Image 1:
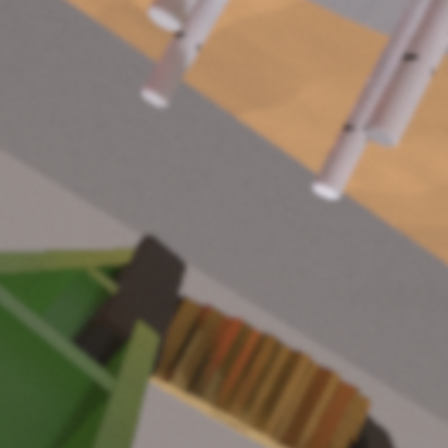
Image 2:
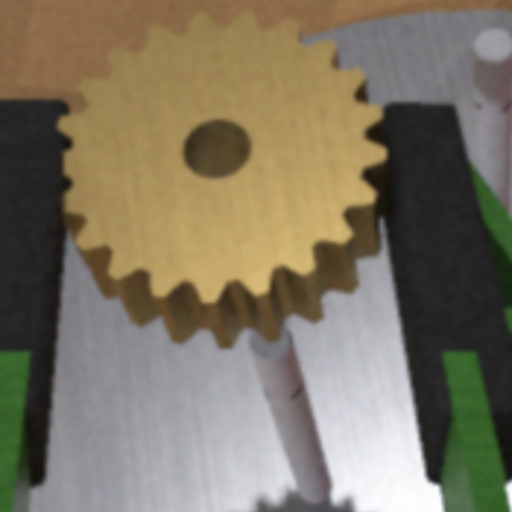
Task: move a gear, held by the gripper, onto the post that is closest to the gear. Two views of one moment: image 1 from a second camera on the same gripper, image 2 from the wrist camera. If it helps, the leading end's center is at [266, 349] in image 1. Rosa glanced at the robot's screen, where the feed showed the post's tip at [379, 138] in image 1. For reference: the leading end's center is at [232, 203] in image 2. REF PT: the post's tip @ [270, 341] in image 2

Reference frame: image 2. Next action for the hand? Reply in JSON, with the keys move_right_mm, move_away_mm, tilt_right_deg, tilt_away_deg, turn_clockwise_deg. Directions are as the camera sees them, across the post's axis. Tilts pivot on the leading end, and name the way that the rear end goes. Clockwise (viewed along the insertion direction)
{"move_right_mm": -0.4, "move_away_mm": 0.1, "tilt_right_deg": -1, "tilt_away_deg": 0, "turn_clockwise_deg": 0}
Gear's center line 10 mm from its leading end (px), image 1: [228, 420]
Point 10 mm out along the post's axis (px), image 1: [346, 201]
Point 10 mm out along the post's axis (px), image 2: [258, 303]
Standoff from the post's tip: 3.25 cm
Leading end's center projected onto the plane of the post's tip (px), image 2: [274, 341]
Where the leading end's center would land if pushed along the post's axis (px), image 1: [376, 136]
